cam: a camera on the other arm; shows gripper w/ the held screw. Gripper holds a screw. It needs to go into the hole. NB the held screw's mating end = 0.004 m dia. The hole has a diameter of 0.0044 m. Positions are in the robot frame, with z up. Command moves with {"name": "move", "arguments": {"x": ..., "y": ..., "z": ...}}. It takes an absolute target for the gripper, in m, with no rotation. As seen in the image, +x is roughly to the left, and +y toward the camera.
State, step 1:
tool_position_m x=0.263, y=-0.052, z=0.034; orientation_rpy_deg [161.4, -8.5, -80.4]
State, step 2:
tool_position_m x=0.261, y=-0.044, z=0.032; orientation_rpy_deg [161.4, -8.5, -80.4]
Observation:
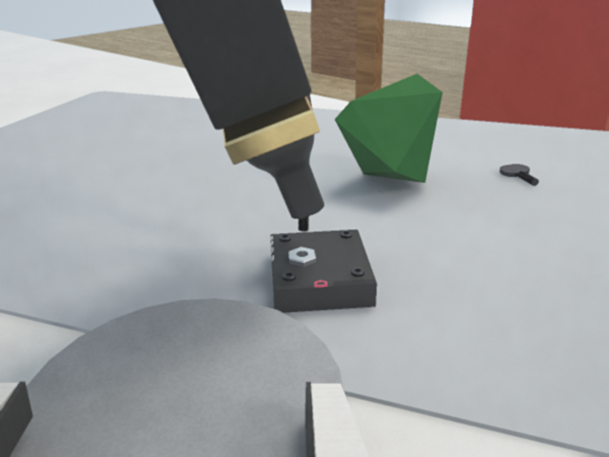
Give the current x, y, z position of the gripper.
x=0.261, y=-0.044, z=0.032
